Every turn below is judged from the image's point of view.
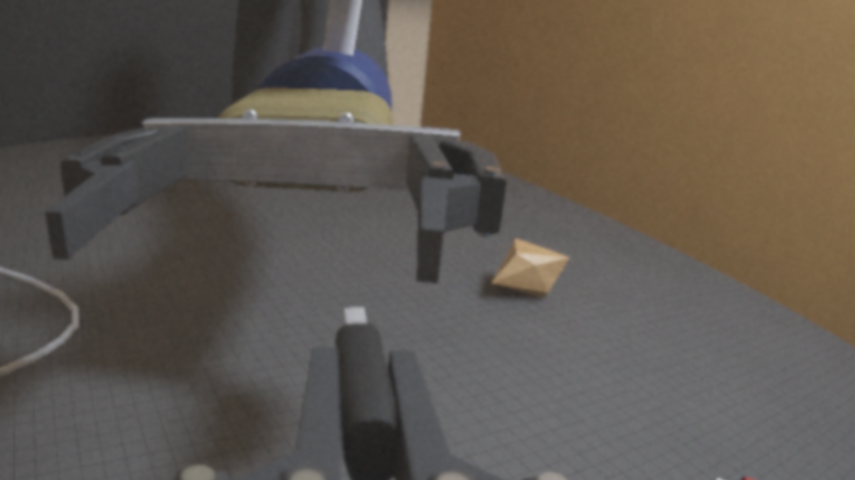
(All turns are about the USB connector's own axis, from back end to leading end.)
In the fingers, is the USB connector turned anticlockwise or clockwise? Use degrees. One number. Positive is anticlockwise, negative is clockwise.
4.4
